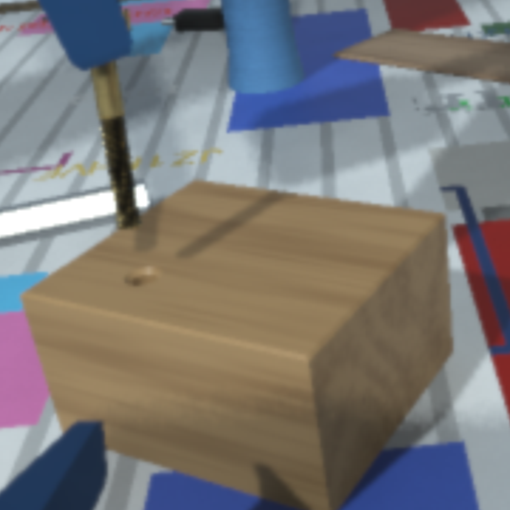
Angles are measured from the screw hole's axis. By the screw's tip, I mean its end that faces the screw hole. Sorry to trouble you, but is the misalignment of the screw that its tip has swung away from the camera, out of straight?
No
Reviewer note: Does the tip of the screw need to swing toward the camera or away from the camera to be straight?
The tip needs to swing 9° away from the camera.
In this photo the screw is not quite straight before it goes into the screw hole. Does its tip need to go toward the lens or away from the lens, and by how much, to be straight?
Away from the lens, 9°
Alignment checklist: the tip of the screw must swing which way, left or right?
right
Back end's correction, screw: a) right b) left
b
